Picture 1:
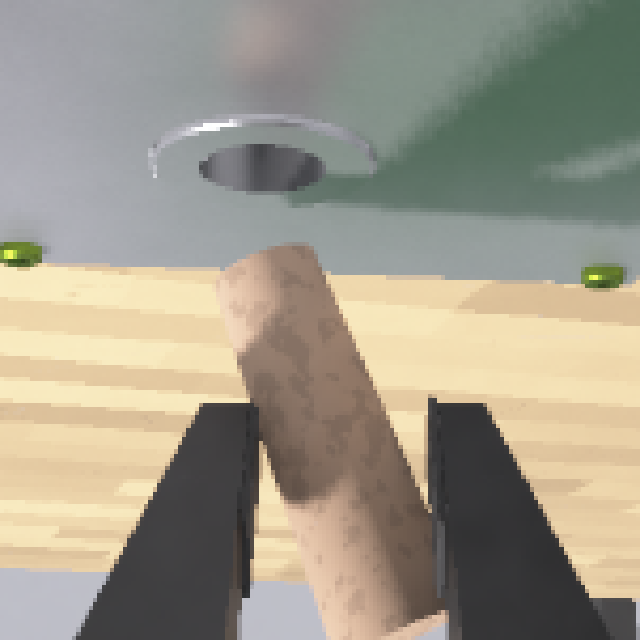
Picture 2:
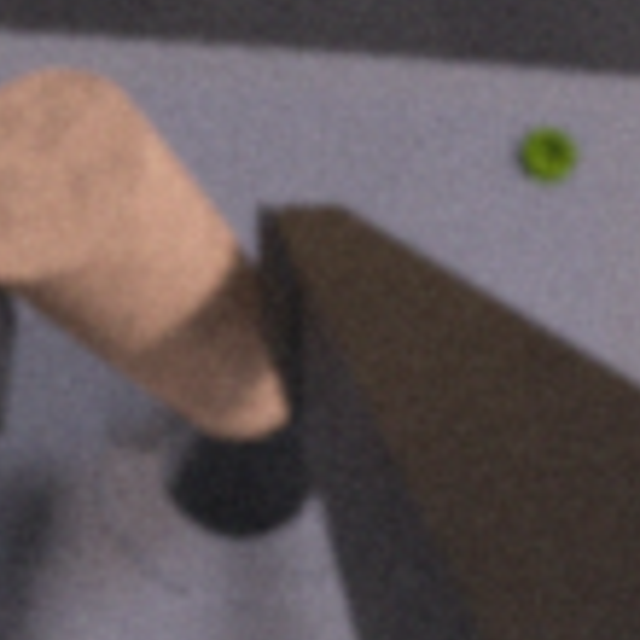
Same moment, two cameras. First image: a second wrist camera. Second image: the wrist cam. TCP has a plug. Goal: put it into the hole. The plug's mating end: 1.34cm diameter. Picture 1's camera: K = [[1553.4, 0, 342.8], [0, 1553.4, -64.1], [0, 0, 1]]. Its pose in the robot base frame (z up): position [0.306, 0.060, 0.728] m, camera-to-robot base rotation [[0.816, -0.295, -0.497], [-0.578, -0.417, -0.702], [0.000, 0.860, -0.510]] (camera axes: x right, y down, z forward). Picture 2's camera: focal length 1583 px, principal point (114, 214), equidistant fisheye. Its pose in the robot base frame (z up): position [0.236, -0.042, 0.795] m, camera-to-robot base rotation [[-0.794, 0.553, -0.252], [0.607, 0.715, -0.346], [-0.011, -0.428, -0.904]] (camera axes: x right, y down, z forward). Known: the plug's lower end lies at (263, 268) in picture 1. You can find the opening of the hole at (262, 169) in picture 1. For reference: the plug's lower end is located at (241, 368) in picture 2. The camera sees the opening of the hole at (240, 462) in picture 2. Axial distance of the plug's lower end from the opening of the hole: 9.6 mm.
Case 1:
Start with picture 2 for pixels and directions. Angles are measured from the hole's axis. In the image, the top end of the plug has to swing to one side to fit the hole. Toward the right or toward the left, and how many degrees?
Toward the right, 21°
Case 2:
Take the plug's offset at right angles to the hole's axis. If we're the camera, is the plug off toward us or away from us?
away from us
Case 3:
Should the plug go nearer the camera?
Yes
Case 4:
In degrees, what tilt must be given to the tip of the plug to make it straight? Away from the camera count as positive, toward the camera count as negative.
-6°
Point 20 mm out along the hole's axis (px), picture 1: (257, 347)
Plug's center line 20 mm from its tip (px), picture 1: (328, 439)
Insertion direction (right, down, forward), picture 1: [0.00, -0.86, 0.51]
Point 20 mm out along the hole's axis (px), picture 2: (256, 388)
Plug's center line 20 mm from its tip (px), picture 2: (156, 286)
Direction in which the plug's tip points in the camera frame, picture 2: [0.38, 0.38, 0.84]
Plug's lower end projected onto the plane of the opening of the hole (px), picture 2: (235, 405)
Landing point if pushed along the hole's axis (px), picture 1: (265, 187)
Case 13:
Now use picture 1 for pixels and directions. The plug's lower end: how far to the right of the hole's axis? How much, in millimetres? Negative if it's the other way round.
0
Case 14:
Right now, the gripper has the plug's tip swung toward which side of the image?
Left
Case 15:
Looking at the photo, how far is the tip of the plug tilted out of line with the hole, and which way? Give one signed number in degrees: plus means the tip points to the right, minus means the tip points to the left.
-22°
